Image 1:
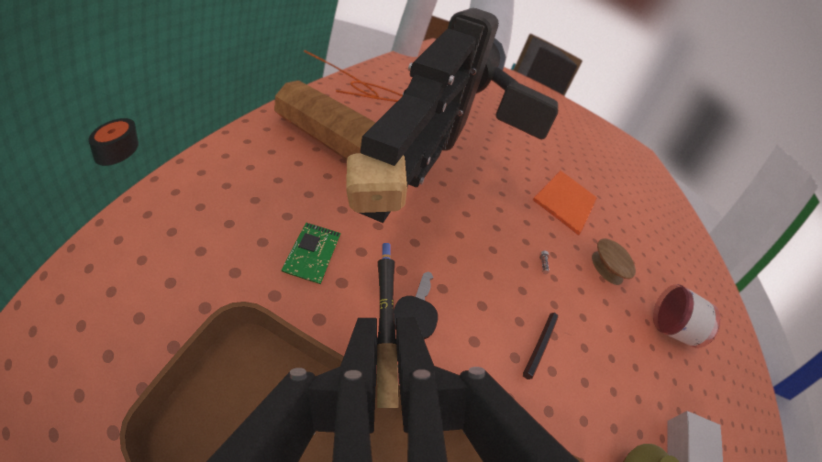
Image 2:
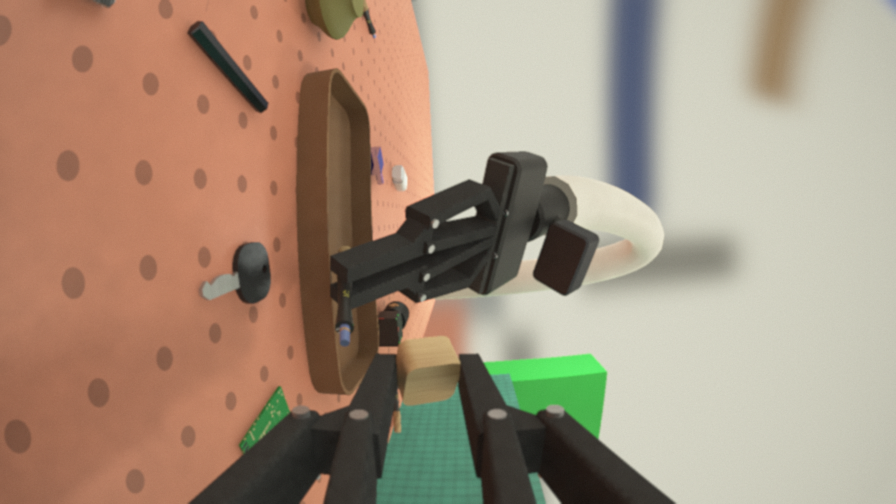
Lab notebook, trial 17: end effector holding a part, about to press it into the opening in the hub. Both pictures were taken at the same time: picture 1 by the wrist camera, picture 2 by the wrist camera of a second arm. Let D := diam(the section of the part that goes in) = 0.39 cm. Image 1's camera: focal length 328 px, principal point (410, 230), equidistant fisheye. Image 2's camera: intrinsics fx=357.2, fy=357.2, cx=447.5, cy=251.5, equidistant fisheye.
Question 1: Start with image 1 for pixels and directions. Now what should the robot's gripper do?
Swing the part's rear end 3° to the right and 6° further from the camera, pivoting on its tip. Move the part 3 mm to the left and 33 mm nearer to the camera. Then guide it straight in.
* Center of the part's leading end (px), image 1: (386, 244)
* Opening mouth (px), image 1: (376, 197)
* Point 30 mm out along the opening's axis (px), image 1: (379, 273)
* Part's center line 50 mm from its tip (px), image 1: (387, 352)
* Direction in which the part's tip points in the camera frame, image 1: [-0.04, -0.86, 0.51]
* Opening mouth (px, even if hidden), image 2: (428, 353)
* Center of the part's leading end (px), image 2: (344, 343)
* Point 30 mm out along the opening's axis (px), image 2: (409, 306)
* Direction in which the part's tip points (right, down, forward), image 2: [0.23, 0.48, -0.85]
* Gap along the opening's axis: 6 mm
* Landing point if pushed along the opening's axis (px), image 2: (346, 355)
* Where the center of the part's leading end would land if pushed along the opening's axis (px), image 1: (385, 232)
